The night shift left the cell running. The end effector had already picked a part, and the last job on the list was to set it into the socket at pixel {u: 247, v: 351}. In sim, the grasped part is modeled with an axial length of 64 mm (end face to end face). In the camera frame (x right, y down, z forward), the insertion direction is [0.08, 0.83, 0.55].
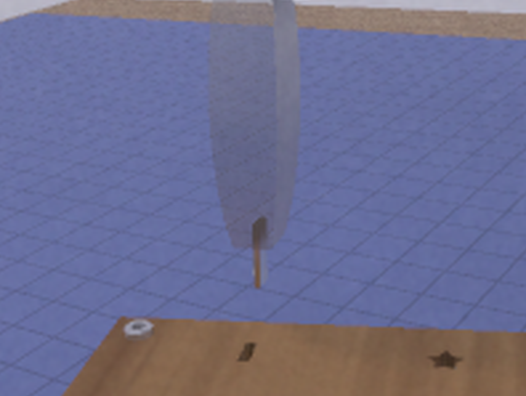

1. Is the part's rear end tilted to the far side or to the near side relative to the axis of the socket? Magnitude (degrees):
far side, 6°
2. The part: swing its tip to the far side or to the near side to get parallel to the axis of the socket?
far side
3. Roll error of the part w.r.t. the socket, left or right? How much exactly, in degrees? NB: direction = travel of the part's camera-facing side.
Hard to tell from this view: somewhere between 10° left and 27° right. I'd look again from closer, or from another side.
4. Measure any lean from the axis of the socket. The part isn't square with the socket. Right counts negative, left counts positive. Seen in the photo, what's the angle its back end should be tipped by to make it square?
4°
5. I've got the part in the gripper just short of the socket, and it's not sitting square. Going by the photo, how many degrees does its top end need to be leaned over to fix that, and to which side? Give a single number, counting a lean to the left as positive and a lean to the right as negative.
4°
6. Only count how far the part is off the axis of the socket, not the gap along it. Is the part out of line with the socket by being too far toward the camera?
No
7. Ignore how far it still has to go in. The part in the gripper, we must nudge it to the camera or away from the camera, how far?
To the camera, 11 mm.
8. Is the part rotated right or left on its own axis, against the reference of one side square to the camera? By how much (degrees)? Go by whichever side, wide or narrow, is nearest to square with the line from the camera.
Hard to tell from this view: somewhere between 26° left and 11° right. A closer look or another angle would help.
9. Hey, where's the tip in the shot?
(260, 283)
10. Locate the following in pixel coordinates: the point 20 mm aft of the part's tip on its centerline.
(257, 161)
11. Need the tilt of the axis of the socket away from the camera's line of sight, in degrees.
60°
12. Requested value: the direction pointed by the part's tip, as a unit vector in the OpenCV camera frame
[0.01, 0.89, 0.46]
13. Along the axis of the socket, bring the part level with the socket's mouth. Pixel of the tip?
(264, 316)
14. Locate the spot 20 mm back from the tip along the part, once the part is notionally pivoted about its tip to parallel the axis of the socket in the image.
(248, 165)
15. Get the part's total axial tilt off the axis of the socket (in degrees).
7°
